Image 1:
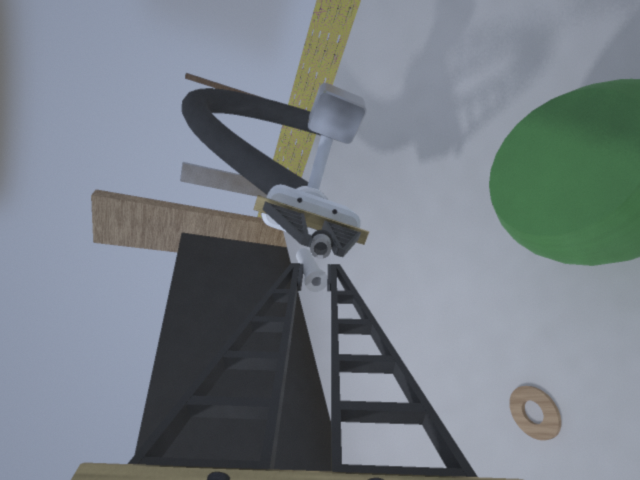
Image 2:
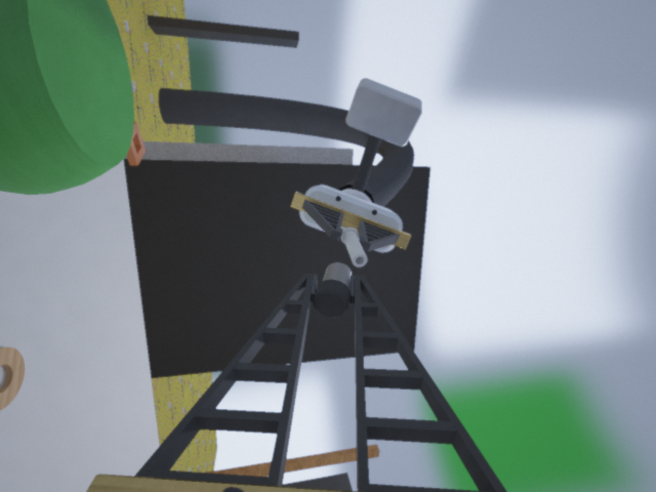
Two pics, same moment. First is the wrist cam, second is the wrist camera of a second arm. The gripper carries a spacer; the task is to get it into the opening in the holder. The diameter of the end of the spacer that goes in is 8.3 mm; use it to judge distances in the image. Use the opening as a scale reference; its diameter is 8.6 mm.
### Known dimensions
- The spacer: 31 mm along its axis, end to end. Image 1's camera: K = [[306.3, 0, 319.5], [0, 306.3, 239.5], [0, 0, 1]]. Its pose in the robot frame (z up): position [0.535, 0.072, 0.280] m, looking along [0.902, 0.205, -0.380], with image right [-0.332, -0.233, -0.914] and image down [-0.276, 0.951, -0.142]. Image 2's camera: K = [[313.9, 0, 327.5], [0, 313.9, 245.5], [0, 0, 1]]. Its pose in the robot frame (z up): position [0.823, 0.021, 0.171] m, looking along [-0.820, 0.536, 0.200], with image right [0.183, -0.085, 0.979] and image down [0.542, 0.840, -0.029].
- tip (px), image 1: (303, 255)
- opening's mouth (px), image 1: (320, 248)
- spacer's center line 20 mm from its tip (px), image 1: (311, 270)
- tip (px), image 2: (359, 260)
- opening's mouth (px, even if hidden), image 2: (338, 273)
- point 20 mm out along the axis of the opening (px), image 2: (344, 252)
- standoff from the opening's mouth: 17.0 mm
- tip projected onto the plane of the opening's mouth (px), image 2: (356, 279)
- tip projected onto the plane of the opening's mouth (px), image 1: (305, 248)
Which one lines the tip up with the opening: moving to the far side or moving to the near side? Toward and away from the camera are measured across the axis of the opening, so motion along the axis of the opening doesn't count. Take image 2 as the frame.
near side
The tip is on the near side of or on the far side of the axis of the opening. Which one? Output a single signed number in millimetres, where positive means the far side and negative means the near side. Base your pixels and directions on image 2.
1.3
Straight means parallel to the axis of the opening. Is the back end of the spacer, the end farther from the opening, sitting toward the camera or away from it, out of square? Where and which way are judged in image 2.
Away from it
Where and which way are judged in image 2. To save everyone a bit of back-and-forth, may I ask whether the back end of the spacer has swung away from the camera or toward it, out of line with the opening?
Away
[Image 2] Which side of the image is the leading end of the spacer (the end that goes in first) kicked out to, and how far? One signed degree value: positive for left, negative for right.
-17.2°
